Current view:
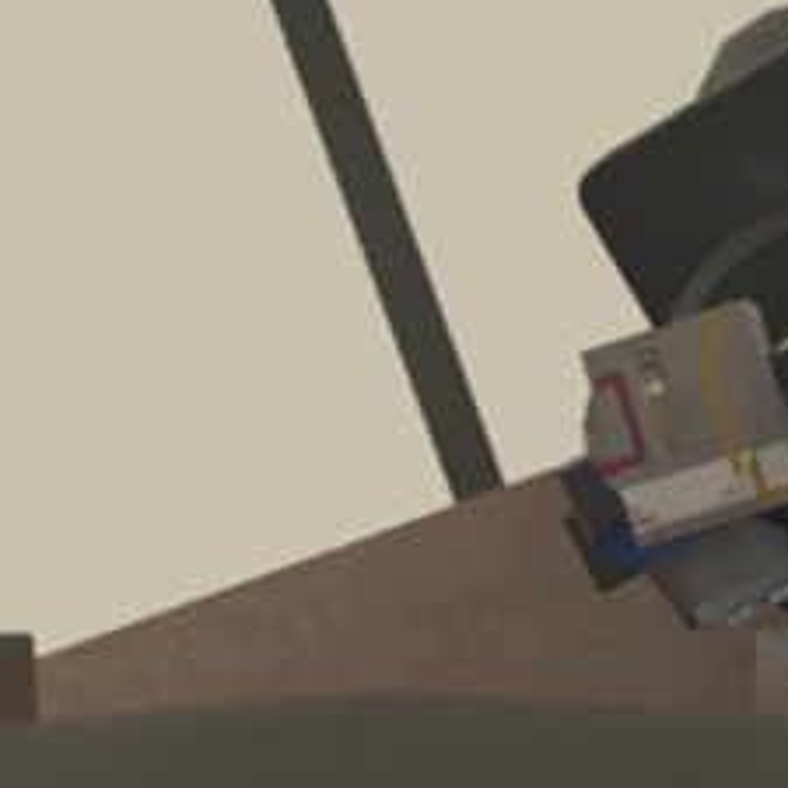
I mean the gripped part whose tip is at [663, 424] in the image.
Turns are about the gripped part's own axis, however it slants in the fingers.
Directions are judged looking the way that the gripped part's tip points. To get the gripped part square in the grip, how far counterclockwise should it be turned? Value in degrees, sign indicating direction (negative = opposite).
-11

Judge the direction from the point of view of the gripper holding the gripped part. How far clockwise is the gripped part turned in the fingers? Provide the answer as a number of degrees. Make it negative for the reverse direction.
-11

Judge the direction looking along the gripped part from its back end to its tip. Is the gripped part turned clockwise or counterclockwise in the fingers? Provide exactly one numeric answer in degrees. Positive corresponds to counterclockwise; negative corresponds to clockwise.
11

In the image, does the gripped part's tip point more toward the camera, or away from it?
toward

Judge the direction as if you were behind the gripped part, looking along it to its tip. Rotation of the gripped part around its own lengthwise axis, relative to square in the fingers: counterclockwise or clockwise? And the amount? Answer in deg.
counterclockwise, 11°
